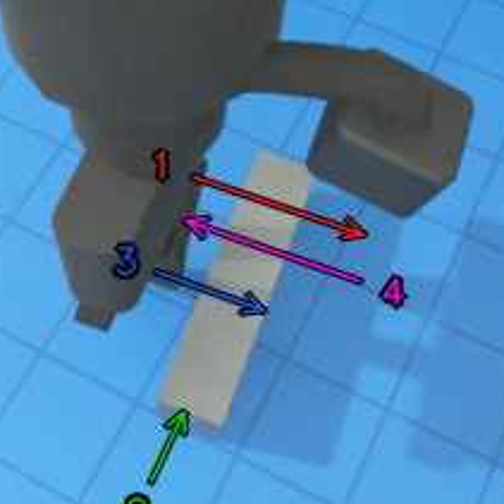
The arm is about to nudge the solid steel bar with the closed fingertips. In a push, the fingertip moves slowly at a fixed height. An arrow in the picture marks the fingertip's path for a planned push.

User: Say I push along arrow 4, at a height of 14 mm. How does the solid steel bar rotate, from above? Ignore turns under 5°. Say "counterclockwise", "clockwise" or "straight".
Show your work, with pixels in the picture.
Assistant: The push goes from [360, 281] to [187, 221].
In the picture, it goes mostly left.
The center of mass is at [240, 290].
The push's line passes above the center of mass.
Pushing left, above the center of mass, turns it counterclockwise.
Answer: counterclockwise
